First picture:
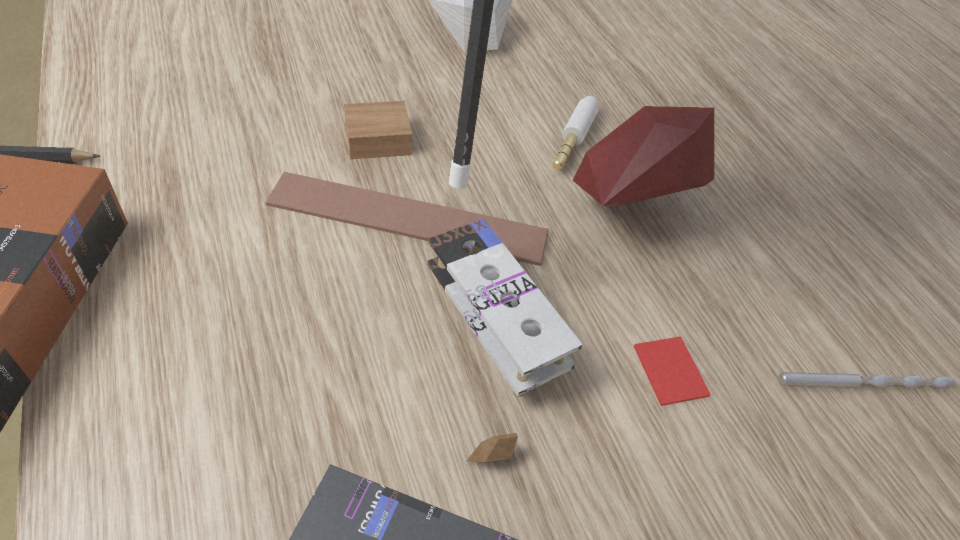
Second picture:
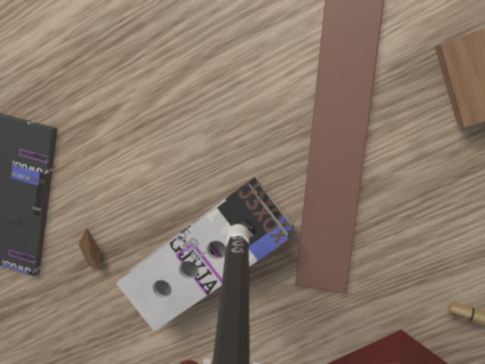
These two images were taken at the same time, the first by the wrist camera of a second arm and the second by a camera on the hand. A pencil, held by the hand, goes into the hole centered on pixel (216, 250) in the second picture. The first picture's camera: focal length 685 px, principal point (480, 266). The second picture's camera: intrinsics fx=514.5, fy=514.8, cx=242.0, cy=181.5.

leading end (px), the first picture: (458, 185)
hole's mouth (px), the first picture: (490, 272)
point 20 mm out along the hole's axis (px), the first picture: (495, 241)
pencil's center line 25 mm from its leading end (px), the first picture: (465, 132)
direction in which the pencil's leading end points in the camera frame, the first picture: [-0.14, 0.77, 0.62]
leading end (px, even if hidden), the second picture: (238, 233)
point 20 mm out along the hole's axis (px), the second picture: (204, 267)
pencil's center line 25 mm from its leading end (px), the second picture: (236, 259)
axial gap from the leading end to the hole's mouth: 3.3 cm
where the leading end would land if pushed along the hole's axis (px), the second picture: (254, 210)
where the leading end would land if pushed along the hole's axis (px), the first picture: (453, 237)
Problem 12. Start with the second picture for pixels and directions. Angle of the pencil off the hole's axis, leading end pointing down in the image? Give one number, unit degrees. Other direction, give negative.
-1
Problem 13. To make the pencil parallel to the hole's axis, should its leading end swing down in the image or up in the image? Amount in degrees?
down, 1°
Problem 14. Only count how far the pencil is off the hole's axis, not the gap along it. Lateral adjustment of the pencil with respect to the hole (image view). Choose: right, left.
Left
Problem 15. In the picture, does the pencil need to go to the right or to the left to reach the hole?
It needs to go to the left.
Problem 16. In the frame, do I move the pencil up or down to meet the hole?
down
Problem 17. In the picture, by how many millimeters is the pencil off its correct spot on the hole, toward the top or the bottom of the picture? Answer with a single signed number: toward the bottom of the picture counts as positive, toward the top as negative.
-20 mm
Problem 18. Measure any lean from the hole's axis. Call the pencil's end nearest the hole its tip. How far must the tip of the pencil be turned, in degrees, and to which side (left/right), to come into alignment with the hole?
11 degrees, right
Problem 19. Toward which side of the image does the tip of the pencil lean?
Left
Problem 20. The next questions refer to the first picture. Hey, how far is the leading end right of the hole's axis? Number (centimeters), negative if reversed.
-1.9
